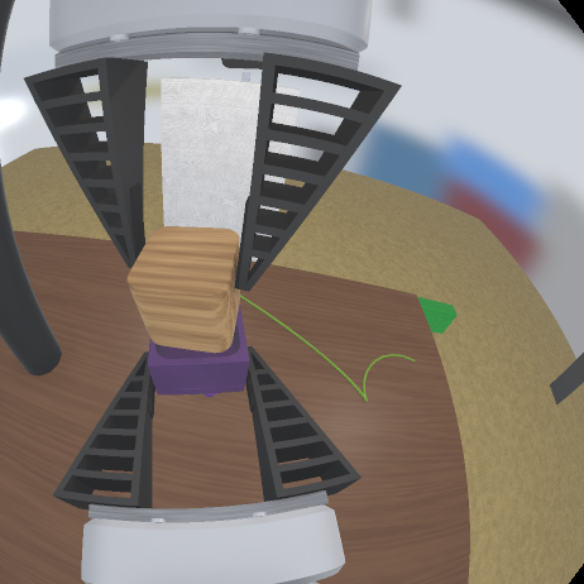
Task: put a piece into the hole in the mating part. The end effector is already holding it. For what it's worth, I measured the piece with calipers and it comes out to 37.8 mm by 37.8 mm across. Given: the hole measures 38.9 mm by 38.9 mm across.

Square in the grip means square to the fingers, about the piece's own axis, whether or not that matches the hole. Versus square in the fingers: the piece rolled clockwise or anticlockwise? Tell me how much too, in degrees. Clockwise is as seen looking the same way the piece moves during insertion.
Anticlockwise, 3°

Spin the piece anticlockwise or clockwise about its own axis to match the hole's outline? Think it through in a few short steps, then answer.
Across its leading end, its midline runs from (160,311) to (235,320)
Matched to the hole, that would run from (158,319) to (235,311)
So it's rolled about 15° clockwise
=> Anticlockwise

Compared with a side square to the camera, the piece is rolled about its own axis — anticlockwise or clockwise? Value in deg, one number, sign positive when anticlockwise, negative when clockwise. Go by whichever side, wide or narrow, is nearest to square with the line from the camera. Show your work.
Across its leading end, its midline runs from (160,311) to (235,320)
Square to the camera, that would run from (158,323) to (234,308)
So it's rolled about 22° clockwise
=> -22

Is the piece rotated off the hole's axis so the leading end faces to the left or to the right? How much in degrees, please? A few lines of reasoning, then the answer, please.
Leading end at (196,315)
30 mm back along its center line: (187,268)
If it were straight, that would be at (193,265)
The difference has a component of 6.2 px to the left
At about 2.54 px/mm, that's 6.2 / 2.54 = 2.4 mm
Its rear end leans asin(2.4 / 30) = 5° that way, so its leading end points to the right
=> Right, 5°

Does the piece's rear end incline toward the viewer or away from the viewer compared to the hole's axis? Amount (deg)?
Toward, 3°
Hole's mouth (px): (197,324)
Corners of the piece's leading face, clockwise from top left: (170,284), (240,291), (228,354), (148,342)
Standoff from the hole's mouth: 5.8 mm
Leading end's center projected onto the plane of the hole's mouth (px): (197,323)
